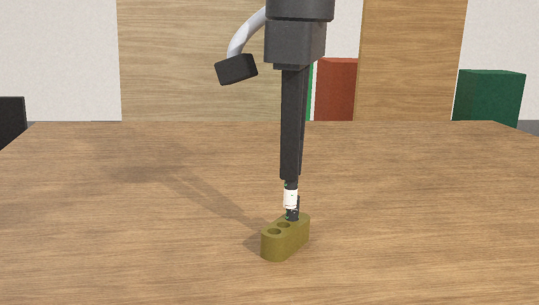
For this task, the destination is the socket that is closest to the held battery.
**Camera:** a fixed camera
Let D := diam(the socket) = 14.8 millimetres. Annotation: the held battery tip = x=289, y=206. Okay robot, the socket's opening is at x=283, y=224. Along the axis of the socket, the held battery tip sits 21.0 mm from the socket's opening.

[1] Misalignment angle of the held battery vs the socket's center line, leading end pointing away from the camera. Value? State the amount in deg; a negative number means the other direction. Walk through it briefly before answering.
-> If it were straight, the held battery would be seen about 67° from end-on
It's seen about 65° from end-on
Its upper end leans 67 - 65 = 2° towards the camera, so its leading end points away from the camera
Answer: 2
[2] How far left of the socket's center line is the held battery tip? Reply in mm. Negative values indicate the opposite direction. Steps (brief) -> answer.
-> Leading end at x=289, y=206, socket at x=283, y=224
Gap along the axis ≈ 21.0 mm
Pushed straight in, it lands at x=288, y=224
Its miss has a component of 5.3 px right
Scale that way ≈ 0.94 px/mm
Offset = 5.3 / 0.94 = 5.6 mm
Answer: -5.6
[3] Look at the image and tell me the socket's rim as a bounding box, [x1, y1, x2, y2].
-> [276, 221, 290, 227]
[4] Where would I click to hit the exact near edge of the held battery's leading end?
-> x=289, y=209
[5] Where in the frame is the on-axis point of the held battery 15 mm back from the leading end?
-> x=290, y=193
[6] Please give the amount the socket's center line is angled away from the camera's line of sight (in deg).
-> 65
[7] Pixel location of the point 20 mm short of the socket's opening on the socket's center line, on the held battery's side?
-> x=284, y=207
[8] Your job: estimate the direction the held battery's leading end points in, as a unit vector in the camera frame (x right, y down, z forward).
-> [-0.04, 0.95, 0.32]
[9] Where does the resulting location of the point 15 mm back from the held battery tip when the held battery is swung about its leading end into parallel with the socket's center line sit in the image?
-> x=290, y=193
